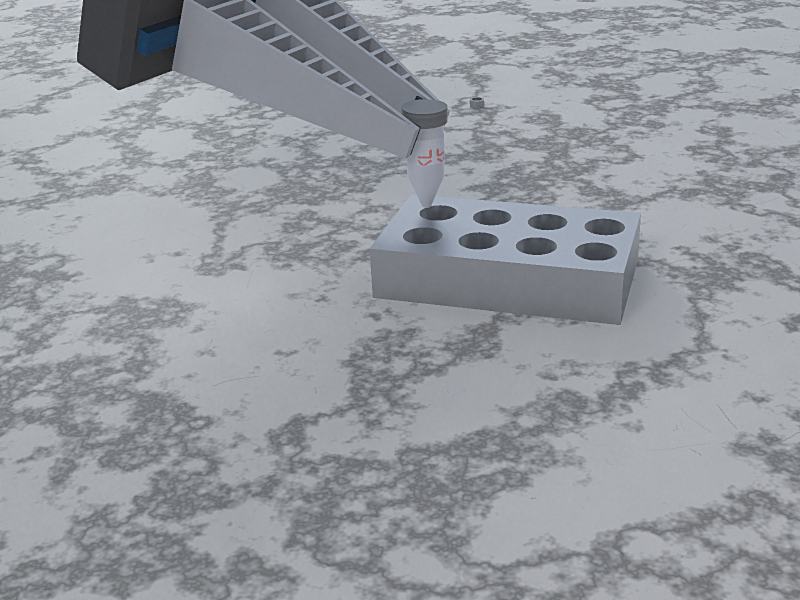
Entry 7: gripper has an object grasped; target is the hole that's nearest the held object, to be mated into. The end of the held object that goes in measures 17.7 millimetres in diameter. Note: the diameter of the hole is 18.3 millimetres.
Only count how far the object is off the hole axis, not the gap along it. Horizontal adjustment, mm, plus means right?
5.5 mm
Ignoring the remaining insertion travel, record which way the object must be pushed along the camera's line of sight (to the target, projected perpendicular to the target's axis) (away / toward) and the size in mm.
Toward, 3.6 mm
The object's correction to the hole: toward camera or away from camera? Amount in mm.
Toward camera, 3.6 mm.
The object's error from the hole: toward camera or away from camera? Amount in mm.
Away from camera, 3.6 mm.
